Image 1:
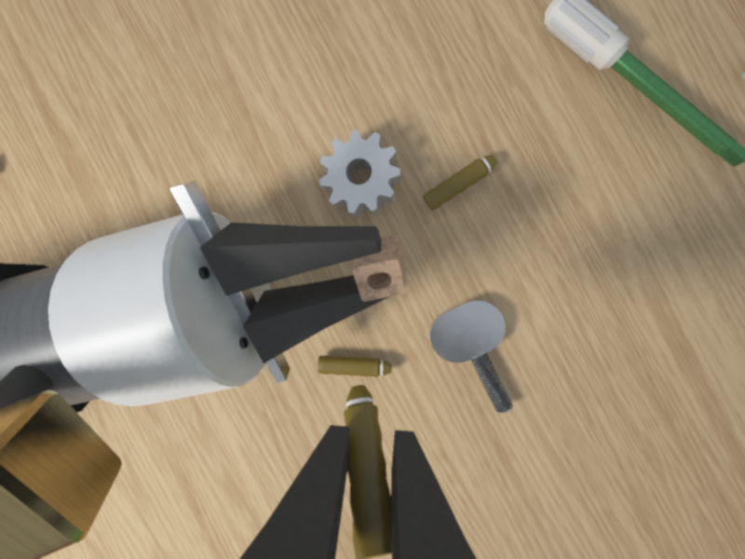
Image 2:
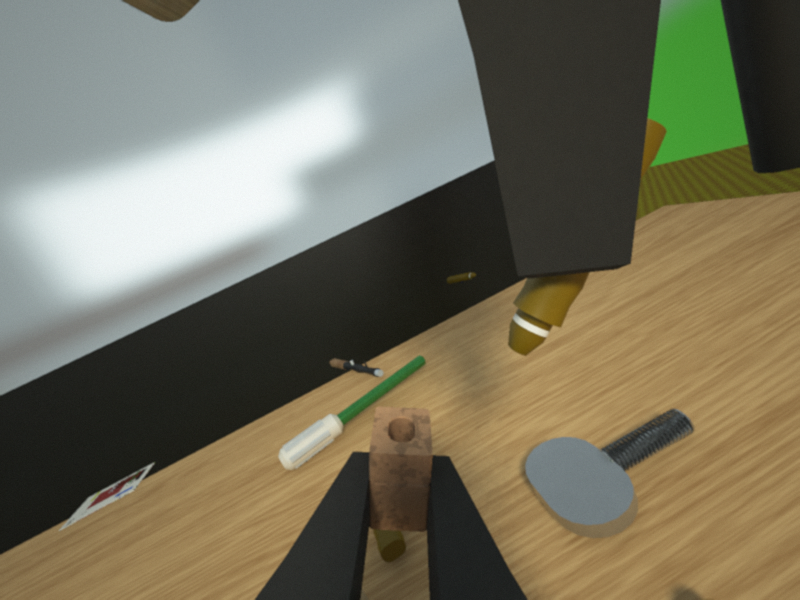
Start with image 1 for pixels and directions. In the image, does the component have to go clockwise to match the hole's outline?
No.
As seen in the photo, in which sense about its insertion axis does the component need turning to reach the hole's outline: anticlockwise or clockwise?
anticlockwise
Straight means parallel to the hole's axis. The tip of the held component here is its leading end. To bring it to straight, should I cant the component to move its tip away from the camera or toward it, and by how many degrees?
Tip away from the camera, 18°
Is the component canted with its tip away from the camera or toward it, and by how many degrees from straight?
Tip toward the camera, 18°
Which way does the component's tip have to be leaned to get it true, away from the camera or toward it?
Away
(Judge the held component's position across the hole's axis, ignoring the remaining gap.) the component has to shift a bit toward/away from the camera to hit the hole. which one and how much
toward, 23.5 mm
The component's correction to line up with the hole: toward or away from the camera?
Toward
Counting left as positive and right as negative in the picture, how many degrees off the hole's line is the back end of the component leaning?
-13°
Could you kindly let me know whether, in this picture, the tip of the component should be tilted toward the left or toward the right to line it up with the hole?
The tip should be tilted toward the right.
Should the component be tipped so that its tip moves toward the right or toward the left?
Its tip should move toward the right.
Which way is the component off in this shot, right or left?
It's off to the left.
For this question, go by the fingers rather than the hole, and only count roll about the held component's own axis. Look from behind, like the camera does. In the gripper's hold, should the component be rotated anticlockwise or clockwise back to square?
It should be rotated clockwise by 11 degrees.
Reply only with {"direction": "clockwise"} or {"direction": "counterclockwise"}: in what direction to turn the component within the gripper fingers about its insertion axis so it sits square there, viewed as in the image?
{"direction": "clockwise"}
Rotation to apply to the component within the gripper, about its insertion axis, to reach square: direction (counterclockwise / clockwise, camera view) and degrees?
clockwise, 11°
